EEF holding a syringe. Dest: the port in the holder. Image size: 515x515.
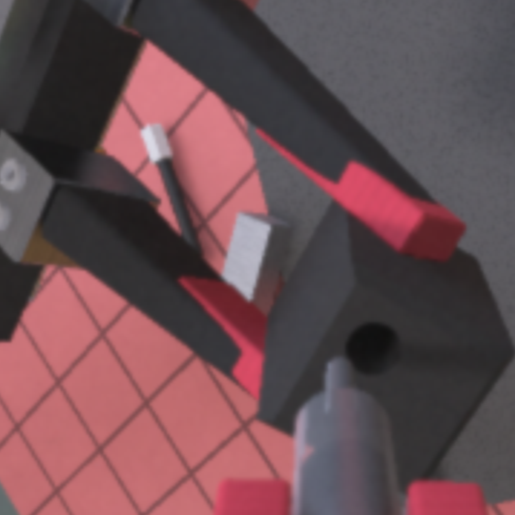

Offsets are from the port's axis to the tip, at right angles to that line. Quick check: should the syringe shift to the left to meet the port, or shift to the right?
It should shift to the right.
